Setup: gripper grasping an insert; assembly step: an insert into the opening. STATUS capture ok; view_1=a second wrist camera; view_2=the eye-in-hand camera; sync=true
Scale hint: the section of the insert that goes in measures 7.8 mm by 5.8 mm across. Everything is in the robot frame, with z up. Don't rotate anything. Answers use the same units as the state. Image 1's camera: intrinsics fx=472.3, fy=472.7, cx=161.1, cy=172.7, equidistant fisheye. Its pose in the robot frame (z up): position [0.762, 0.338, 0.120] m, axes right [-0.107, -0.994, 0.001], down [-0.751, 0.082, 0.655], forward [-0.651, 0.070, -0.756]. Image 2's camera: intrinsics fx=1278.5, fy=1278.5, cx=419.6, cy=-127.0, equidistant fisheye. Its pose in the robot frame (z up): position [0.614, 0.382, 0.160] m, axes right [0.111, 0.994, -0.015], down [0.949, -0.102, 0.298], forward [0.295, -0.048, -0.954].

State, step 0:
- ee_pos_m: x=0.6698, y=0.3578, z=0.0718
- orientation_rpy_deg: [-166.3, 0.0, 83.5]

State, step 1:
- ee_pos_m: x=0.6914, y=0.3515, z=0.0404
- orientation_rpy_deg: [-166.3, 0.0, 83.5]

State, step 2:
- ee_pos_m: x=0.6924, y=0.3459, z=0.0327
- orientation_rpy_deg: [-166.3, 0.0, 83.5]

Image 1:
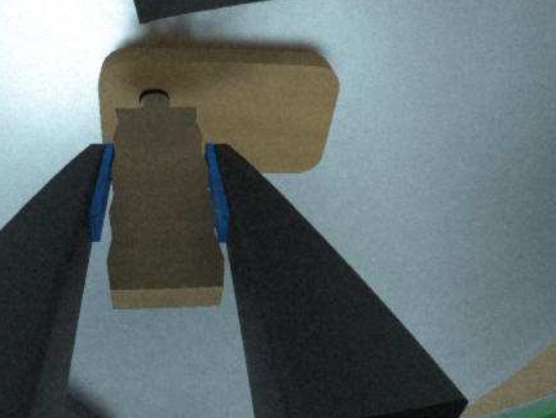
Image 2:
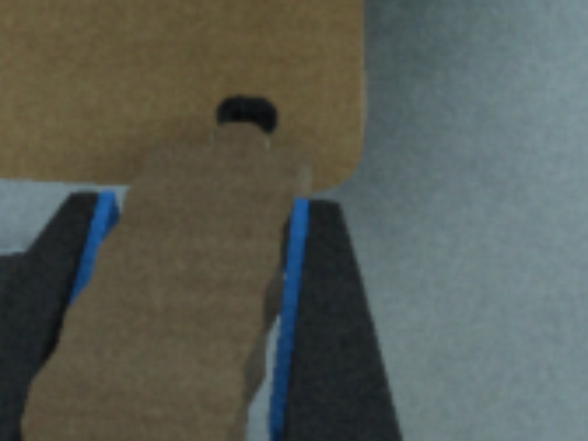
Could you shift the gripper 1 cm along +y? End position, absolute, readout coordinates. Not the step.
x=0.6924, y=0.3559, z=0.0327
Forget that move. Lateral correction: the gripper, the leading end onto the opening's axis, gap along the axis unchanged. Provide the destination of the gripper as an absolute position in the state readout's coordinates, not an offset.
x=0.6910, y=0.3464, z=0.0327
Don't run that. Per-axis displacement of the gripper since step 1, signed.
x=0.0010, y=-0.0056, z=-0.0077
